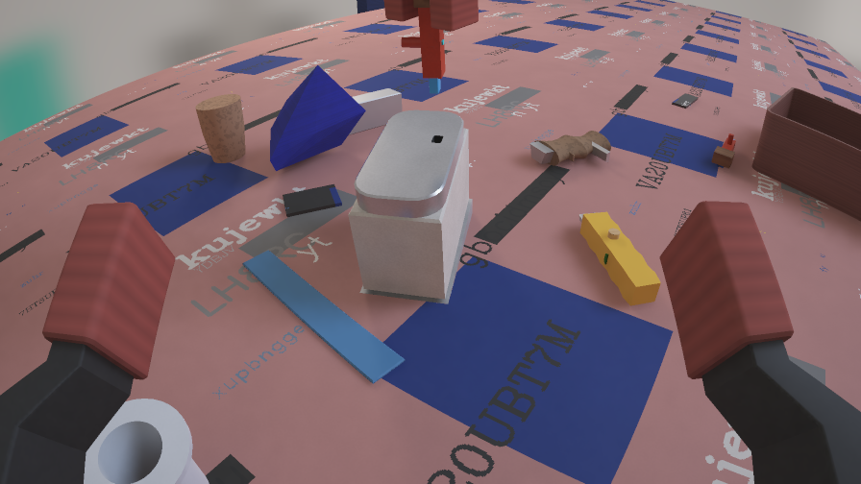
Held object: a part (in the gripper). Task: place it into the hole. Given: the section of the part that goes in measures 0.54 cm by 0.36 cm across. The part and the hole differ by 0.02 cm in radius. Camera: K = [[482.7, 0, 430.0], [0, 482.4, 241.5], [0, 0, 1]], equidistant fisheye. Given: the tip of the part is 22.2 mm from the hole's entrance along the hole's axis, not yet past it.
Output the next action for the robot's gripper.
It's lined up and straight, so guide it straight in.
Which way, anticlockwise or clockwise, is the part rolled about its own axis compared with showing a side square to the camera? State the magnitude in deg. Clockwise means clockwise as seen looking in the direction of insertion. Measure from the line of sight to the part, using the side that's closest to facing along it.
Can't tell exactly from this view: probably between 26° clockwise and 8° anticlockwise. A closer look or another angle would help.
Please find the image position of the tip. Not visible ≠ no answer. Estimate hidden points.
(435, 91)
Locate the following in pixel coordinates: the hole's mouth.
(437, 139)
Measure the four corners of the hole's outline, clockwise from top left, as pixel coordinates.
(434, 135), (443, 136), (440, 142), (431, 142)
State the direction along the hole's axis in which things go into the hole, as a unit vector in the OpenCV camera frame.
[0.05, 0.74, 0.67]
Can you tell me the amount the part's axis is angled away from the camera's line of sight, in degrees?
66
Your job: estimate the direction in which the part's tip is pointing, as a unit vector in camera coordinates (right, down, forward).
[0.06, 0.74, 0.67]
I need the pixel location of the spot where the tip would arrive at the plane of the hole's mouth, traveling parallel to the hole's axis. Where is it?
(437, 139)
